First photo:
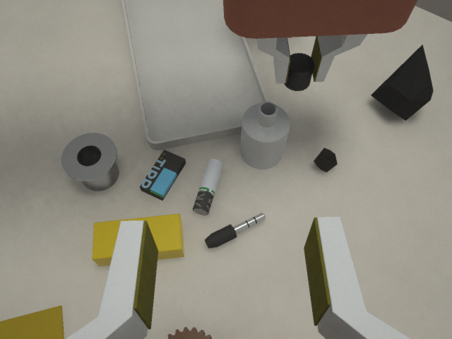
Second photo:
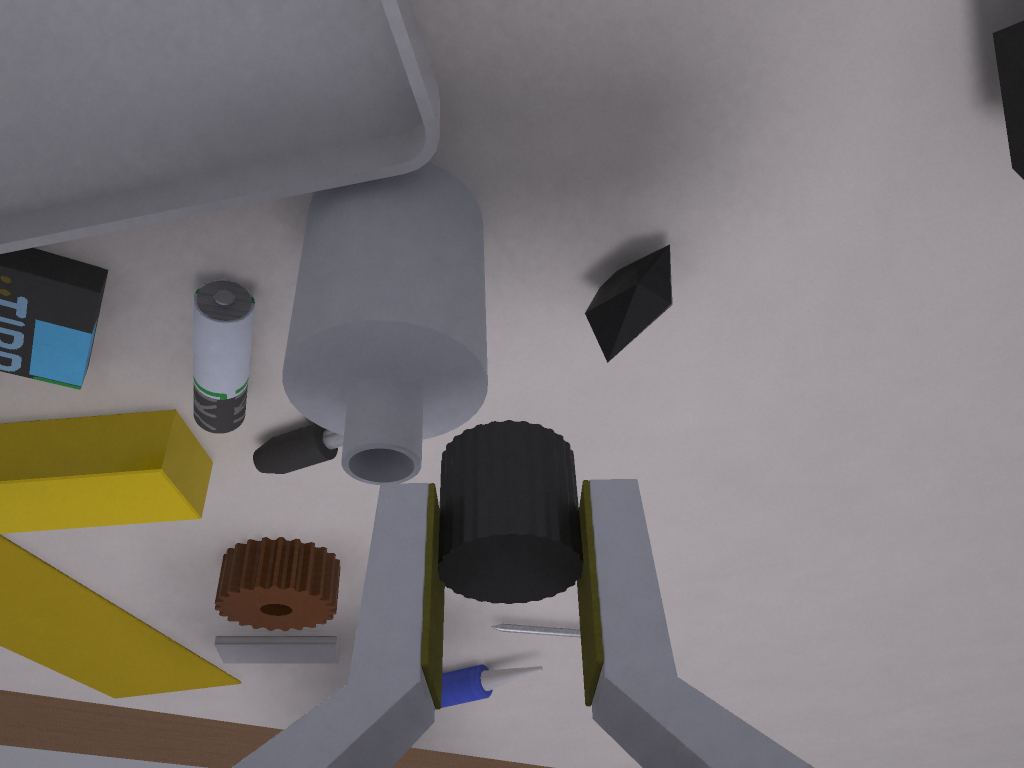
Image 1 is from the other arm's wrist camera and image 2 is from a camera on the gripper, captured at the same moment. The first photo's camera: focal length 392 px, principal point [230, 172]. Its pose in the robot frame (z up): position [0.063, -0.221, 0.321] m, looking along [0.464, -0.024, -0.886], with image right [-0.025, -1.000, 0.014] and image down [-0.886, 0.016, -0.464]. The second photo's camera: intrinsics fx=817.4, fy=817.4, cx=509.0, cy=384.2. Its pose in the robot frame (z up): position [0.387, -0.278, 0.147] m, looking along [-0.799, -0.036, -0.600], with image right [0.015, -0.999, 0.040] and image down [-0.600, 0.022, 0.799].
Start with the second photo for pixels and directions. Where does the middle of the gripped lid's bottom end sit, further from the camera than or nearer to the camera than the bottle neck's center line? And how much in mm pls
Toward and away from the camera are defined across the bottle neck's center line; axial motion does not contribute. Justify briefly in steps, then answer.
The second photo: leading end at [507, 461], bottle neck at [381, 466]
The first photo: leading end at [296, 81], bottle neck at [268, 108]
Let g be the gap along the axis, d the offset away from the second photo's camera, and s the offset to the right in the second photo
s ≈ 21.9 mm
In the second photo it looks -1.7 mm out along the axis: 0.86 g + 0.52 d - 0.04 s = -1.7
In the first photo it looks 24.9 mm out along the axis: 0.61 g - 0.79 d + 0.11 s = 24.9
Solving: g = 11.1 mm, d = -19.9 mm
So: 19.9 mm nearer
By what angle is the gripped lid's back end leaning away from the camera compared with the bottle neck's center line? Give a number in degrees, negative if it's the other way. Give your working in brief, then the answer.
If it were straight, the gripped lid would be seen about 58° from end-on
It's seen about 55° from end-on
Its back end leans 58 - 55 = 3° nearer to the camera, so its leading end points further from the camera
So: -3
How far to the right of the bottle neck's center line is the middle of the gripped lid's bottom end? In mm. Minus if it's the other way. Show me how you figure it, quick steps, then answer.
Leading end at [507, 461], bottle neck at [381, 466]
Gap along the axis ≈ 11.1 mm
Pushed straight on, it lands at [505, 405]
Its miss has a component of 122.6 px to the right
Scale that way ≈ 5.6 px/mm
Offset = 122.6 / 5.6 = 21.9 mm
So: +21.9
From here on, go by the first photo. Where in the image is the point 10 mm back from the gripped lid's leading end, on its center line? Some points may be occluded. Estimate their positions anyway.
[298, 72]
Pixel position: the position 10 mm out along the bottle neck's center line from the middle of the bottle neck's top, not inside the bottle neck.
[269, 101]
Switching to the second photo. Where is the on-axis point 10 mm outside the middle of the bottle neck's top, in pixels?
[378, 513]
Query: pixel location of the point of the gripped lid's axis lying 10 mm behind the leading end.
[509, 514]
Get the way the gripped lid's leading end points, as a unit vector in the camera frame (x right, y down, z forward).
[-0.02, -0.76, 0.65]
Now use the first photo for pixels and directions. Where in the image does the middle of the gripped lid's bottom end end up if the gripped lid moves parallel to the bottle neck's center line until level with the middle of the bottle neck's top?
[294, 90]
